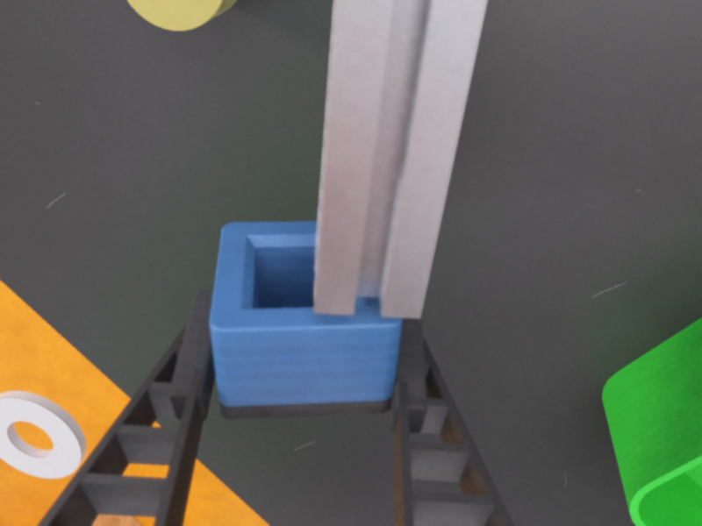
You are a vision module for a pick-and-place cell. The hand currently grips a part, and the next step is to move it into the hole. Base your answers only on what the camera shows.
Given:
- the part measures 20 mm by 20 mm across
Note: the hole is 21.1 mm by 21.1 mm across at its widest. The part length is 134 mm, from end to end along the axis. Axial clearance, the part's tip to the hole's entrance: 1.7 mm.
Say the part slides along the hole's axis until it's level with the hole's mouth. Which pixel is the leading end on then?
(364, 289)
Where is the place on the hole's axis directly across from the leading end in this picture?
(304, 261)
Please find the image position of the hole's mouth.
(304, 268)
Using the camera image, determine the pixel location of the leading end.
(364, 282)
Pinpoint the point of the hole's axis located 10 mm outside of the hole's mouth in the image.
(304, 228)
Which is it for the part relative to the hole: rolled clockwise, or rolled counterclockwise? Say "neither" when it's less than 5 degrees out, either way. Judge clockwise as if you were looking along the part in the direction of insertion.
neither
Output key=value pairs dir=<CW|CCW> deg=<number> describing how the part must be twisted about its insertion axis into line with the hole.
dir=CCW deg=3
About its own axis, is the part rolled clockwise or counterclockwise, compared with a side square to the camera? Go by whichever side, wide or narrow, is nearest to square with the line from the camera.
Counterclockwise
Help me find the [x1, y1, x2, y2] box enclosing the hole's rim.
[251, 238, 360, 302]
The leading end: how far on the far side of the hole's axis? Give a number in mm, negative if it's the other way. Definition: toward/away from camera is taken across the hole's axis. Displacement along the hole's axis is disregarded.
-6
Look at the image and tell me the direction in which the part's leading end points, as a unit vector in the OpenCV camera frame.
[-0.09, 0.80, 0.59]
